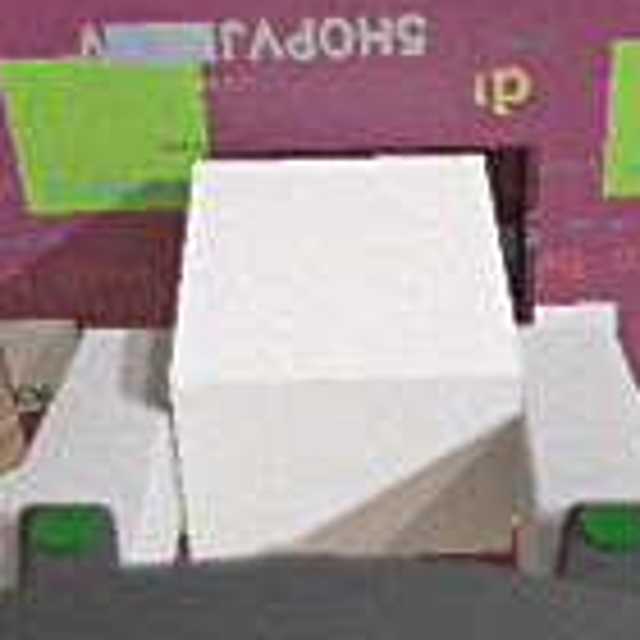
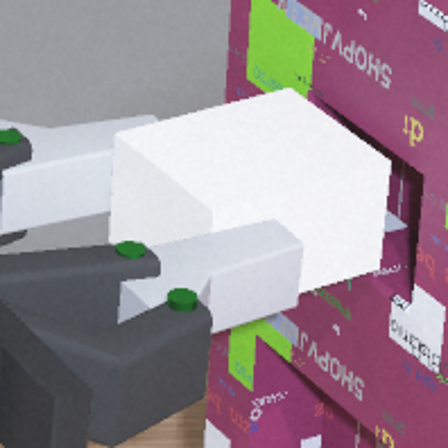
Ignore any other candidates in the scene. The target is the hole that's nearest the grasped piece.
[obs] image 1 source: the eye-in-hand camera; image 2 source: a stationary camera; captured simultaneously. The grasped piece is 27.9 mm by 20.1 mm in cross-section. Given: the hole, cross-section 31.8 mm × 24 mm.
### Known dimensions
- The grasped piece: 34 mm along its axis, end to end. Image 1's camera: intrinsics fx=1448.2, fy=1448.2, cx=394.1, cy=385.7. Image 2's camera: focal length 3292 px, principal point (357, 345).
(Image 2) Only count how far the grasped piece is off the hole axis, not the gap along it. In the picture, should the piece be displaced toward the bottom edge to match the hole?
Yes
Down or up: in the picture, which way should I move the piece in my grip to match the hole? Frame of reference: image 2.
down
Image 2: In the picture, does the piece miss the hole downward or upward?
It misses upward in the picture.
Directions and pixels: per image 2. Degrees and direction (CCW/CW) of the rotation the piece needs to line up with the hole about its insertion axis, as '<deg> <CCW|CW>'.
2 CCW
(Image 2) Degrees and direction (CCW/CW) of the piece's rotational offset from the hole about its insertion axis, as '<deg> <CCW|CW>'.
2 CW
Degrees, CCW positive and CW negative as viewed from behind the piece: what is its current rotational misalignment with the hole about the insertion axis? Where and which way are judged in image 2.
-2°
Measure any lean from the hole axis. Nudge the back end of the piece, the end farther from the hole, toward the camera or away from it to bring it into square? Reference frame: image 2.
Away from it
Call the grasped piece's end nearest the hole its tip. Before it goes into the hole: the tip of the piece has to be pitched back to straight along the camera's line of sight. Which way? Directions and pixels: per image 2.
Toward the lens
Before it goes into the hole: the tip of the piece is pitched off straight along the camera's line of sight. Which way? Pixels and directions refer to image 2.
Away from the lens
